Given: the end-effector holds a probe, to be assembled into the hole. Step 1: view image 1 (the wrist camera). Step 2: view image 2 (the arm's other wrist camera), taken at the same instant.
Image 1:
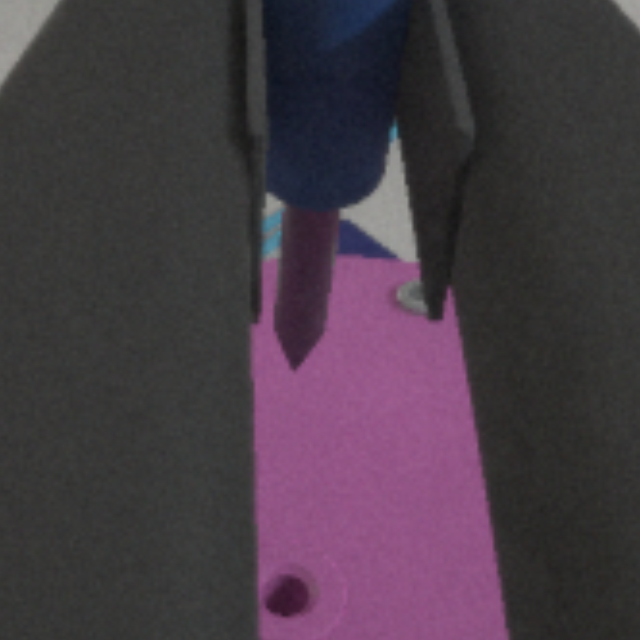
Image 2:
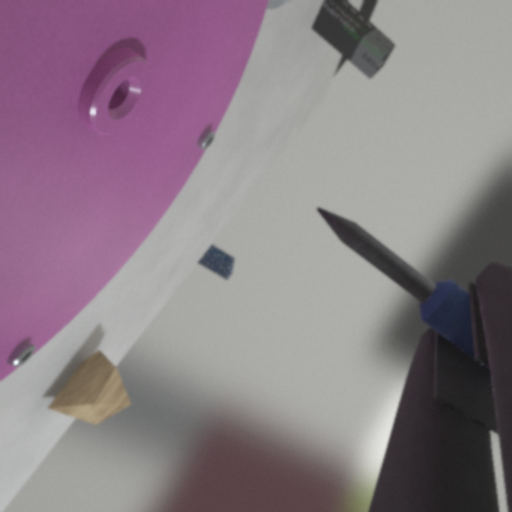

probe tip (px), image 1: (294,368)
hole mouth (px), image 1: (285,590)
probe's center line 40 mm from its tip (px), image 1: (329,48)
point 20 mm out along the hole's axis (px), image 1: (296,490)
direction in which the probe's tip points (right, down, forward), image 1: [-0.02, 0.74, 0.67]
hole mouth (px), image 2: (125,98)
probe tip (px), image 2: (317,208)
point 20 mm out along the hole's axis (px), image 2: (249,183)
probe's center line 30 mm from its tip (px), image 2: (441,303)
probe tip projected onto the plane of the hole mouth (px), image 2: (151,91)
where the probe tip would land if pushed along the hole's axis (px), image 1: (279,539)
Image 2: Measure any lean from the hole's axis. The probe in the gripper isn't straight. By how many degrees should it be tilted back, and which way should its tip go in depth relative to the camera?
4°, tip toward the camera
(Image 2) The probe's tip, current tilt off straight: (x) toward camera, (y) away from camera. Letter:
y
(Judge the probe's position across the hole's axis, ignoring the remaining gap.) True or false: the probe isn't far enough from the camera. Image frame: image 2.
False
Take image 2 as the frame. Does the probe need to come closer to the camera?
Yes.
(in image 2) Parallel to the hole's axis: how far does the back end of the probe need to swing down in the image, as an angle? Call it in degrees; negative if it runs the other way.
-3
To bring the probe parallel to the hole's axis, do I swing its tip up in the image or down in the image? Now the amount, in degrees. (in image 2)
down, 3 degrees
